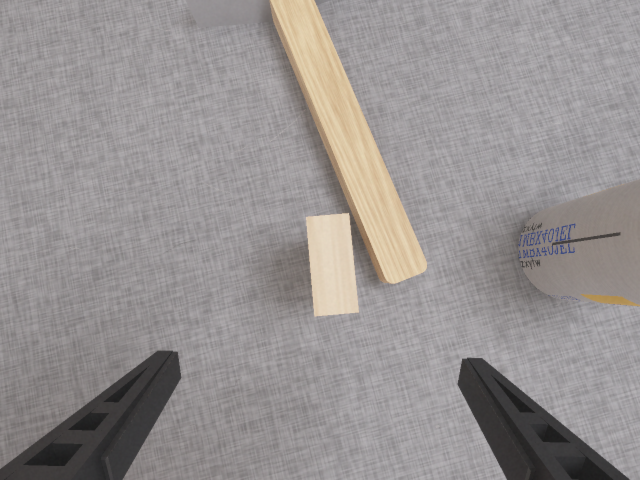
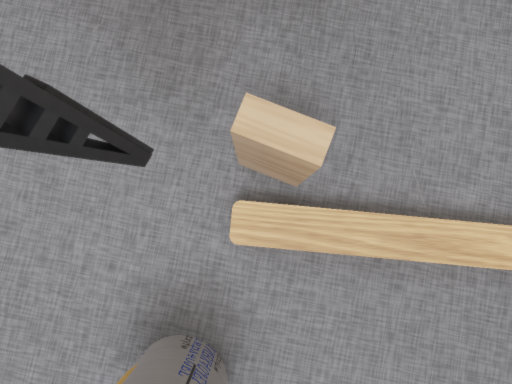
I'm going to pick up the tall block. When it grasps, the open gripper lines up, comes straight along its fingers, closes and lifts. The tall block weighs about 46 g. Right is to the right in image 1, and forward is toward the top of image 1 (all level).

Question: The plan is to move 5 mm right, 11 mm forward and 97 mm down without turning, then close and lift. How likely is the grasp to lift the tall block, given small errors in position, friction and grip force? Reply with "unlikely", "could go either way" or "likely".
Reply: could go either way

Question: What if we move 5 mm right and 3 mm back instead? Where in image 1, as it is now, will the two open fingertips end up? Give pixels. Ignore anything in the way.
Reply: [194, 372] and [474, 379]

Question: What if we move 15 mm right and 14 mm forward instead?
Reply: [228, 318] and [503, 324]

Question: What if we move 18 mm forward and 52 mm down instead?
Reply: [229, 295] and [412, 300]

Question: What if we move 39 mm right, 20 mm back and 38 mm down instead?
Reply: [308, 390] and [517, 395]
